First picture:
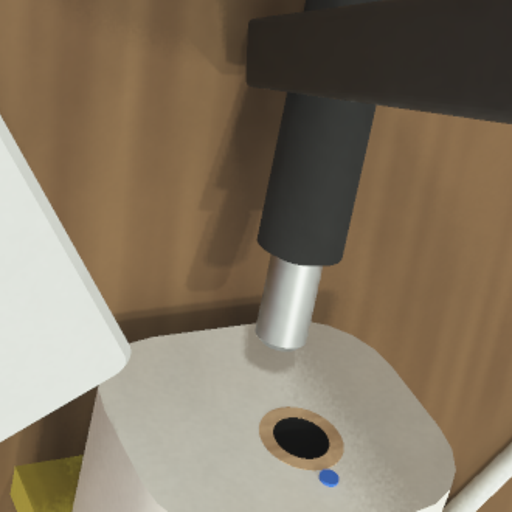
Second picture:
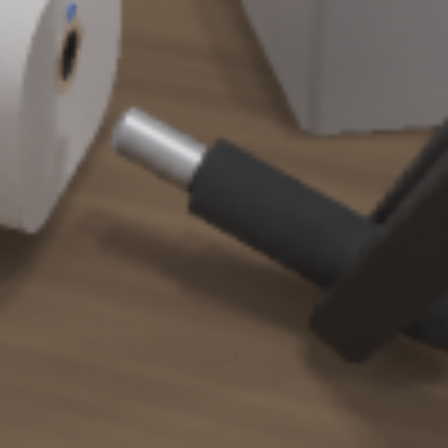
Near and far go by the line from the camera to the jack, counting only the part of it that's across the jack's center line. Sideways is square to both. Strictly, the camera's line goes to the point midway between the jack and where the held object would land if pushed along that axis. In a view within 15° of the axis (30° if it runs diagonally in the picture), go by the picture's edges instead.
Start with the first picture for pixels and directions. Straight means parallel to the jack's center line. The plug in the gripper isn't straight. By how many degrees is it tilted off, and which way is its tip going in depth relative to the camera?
13.0°, tip toward the camera
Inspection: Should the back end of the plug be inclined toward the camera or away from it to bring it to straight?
The back end should be inclined 13.0° toward the camera.
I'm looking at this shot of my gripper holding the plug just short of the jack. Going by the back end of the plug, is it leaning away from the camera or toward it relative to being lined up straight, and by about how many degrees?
Away from the camera, 13.0°
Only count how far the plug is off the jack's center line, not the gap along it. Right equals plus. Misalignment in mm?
-4.9 mm
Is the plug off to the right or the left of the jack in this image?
The left
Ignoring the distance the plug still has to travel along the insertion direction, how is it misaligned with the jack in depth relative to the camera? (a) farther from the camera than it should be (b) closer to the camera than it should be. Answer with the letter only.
a
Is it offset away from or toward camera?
Away
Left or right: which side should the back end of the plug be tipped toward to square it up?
Right
